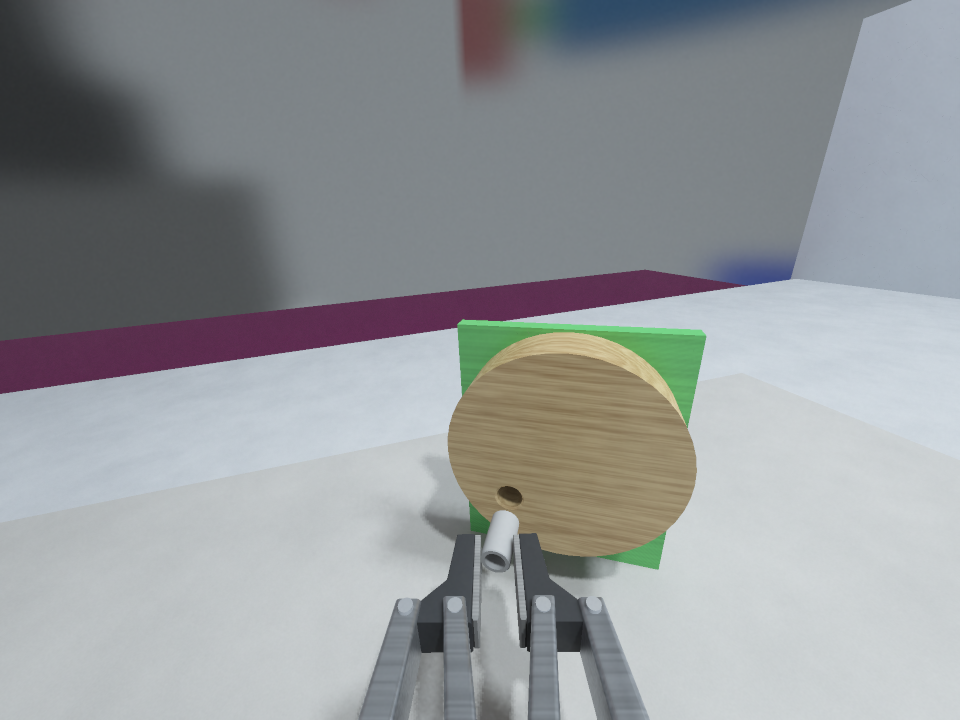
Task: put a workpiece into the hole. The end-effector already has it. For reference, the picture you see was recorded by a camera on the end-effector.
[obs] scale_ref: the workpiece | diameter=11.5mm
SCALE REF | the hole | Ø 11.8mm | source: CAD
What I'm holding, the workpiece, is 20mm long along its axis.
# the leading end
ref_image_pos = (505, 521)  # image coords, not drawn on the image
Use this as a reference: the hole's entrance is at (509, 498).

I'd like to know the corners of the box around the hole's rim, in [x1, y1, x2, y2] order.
[496, 487, 521, 508]
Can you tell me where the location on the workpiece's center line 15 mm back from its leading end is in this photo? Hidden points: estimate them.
(497, 551)
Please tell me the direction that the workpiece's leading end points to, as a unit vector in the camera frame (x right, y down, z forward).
[0.26, -0.38, 0.89]
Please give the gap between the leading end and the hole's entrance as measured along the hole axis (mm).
14.7 mm
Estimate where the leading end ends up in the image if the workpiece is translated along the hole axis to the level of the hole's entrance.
(512, 496)
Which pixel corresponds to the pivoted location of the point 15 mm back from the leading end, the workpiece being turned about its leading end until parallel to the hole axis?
(496, 551)
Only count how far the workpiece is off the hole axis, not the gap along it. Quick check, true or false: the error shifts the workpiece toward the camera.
True
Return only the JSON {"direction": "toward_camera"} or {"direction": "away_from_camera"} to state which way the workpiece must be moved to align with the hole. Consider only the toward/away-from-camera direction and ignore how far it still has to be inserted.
{"direction": "away_from_camera"}
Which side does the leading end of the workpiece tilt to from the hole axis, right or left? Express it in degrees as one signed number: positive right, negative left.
-1
